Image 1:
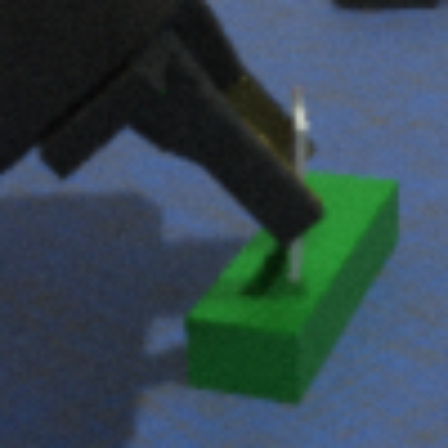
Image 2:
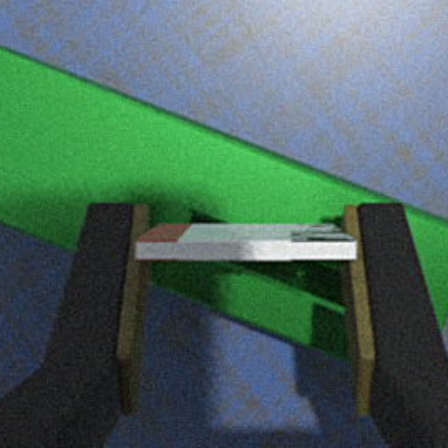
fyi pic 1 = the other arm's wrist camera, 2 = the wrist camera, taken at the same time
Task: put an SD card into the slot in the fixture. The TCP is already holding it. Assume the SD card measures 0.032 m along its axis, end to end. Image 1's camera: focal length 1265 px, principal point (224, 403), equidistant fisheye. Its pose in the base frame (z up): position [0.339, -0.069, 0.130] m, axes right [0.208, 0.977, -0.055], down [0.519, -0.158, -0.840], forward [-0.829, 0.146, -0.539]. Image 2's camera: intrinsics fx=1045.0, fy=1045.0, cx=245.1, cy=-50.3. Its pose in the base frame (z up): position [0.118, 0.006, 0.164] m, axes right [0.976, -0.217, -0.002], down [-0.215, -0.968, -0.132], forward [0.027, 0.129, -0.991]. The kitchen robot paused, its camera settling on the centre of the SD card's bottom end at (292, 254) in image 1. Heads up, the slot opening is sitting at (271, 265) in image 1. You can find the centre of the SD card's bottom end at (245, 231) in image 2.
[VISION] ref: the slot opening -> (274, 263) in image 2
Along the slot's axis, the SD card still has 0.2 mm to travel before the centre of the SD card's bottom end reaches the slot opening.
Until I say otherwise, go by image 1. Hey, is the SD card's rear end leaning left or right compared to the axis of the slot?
Right

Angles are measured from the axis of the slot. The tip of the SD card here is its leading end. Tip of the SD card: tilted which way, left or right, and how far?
4° to the left

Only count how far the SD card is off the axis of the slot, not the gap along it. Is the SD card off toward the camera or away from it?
away

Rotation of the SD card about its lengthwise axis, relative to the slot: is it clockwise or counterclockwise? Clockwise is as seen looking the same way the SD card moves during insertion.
Counterclockwise

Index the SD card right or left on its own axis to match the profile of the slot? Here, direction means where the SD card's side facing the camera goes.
Left

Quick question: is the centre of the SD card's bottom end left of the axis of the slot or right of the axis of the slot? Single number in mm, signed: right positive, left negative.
4
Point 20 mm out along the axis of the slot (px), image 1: (268, 173)
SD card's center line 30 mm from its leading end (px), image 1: (298, 116)
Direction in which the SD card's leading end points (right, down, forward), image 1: [-0.02, 0.84, 0.54]
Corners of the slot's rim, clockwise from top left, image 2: (192, 214), (369, 284), (358, 314), (180, 243)
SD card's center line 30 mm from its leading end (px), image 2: (245, 248)
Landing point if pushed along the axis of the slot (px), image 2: (245, 231)
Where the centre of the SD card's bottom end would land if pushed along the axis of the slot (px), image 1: (292, 255)
